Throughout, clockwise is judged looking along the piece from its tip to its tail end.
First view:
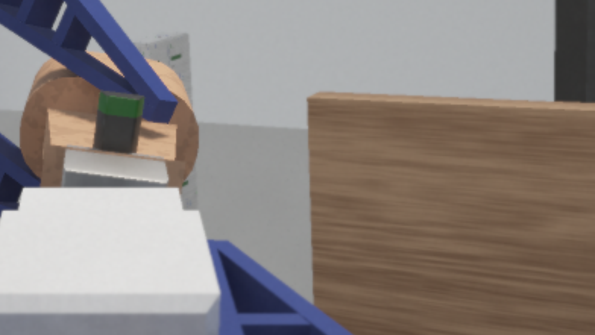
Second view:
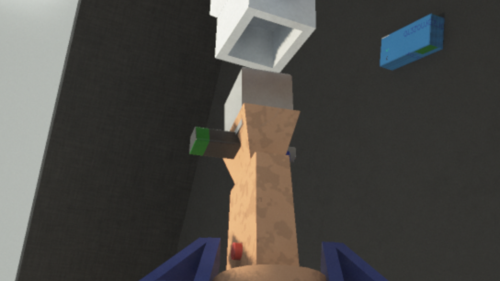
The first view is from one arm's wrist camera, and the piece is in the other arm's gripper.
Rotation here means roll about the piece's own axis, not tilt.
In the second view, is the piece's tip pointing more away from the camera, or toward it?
away
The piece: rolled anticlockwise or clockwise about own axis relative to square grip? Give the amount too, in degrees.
anticlockwise, 17°
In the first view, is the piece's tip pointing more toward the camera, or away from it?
toward
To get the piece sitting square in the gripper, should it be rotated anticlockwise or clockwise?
clockwise
